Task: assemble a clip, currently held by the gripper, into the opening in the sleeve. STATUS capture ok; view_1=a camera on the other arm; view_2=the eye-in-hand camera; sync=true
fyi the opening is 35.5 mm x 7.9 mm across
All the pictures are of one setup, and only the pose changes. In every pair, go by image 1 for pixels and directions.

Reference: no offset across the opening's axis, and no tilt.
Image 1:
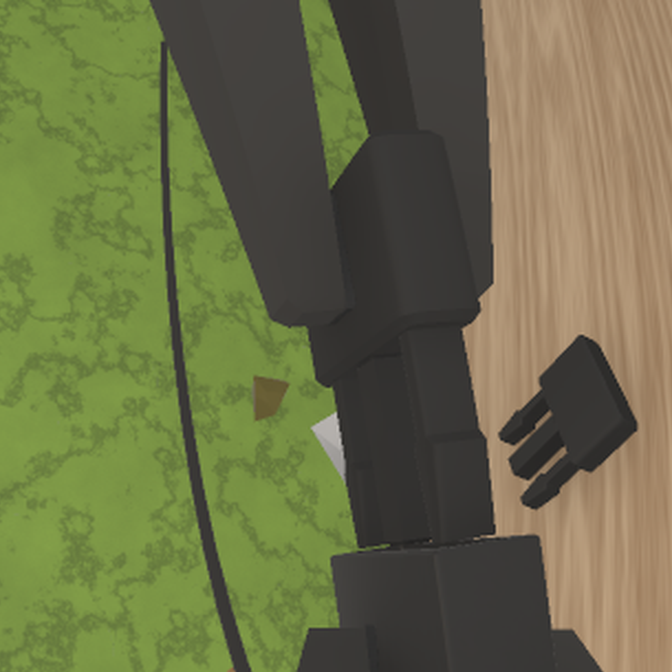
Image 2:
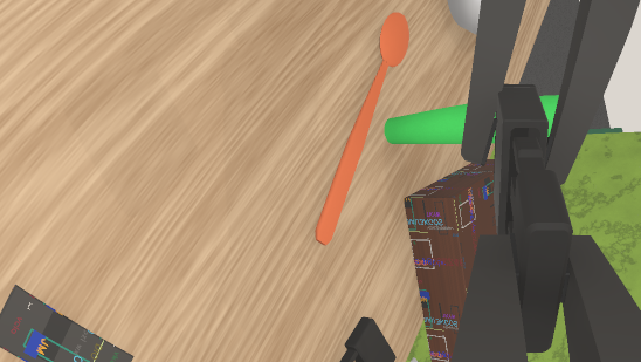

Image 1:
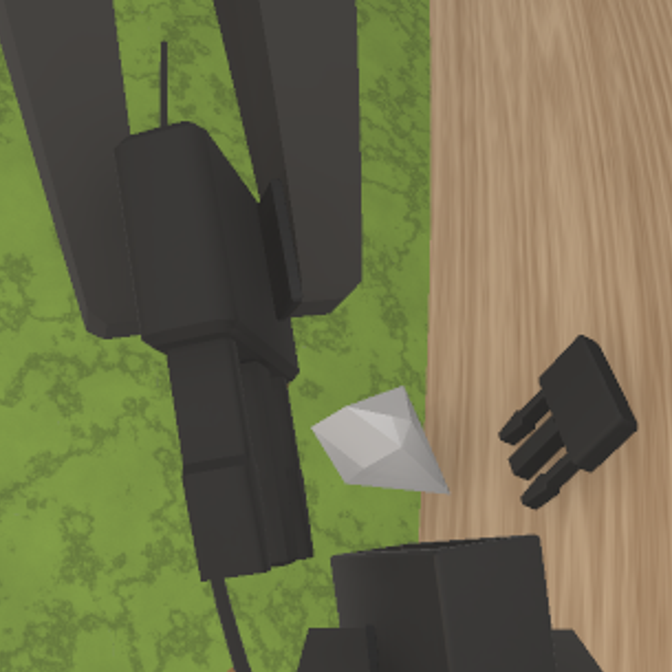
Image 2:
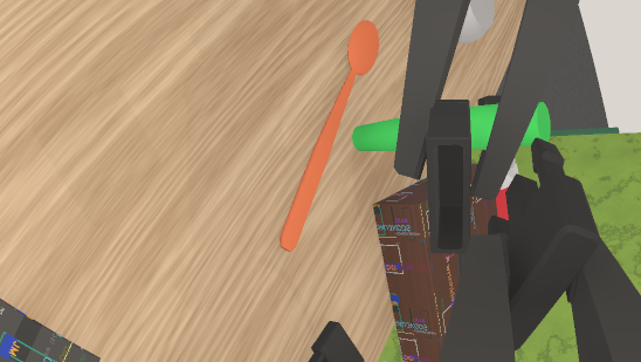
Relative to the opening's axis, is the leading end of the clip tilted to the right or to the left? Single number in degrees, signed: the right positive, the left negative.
0
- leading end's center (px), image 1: [265, 567]
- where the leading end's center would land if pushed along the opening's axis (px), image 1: [265, 571]
